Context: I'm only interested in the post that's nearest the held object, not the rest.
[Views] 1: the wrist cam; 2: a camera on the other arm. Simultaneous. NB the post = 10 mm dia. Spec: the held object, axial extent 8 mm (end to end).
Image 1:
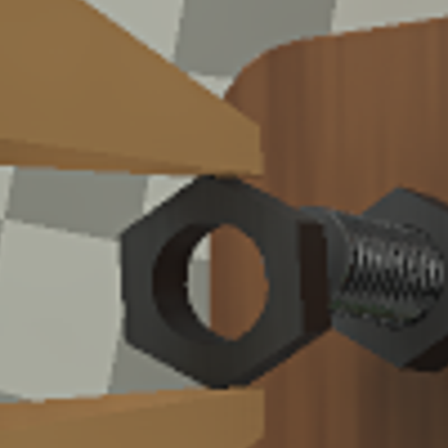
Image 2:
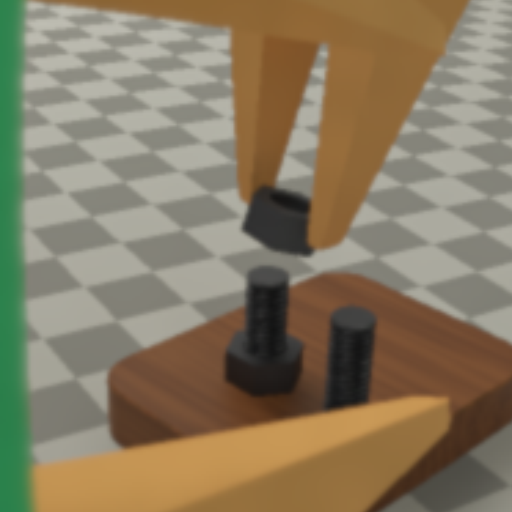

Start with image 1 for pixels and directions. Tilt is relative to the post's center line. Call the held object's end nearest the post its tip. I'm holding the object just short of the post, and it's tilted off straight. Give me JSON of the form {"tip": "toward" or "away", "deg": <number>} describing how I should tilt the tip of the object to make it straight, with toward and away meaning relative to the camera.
{"tip": "toward", "deg": 15.3}

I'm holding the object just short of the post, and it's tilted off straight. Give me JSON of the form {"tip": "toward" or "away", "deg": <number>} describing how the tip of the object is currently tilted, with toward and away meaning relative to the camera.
{"tip": "away", "deg": 15.3}

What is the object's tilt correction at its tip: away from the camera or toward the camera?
The tip needs 15.3° toward the camera.

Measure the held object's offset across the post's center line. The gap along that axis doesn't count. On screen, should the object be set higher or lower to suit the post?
higher

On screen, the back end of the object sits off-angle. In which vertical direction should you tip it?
Up
